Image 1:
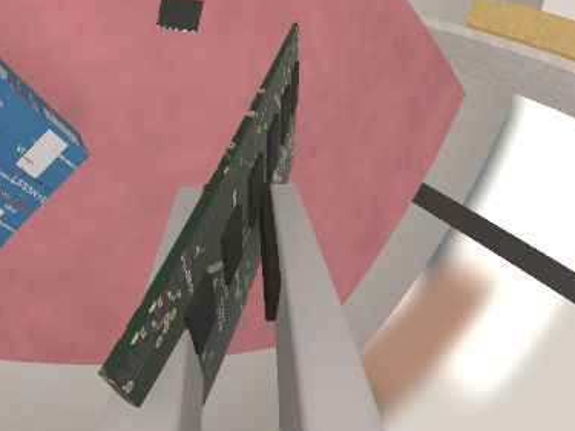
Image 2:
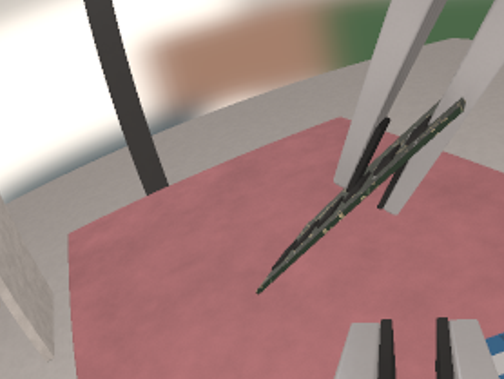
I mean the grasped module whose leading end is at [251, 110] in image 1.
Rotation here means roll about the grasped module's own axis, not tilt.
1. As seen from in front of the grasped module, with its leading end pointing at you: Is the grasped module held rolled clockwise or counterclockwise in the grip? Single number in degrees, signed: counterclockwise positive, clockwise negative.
-19
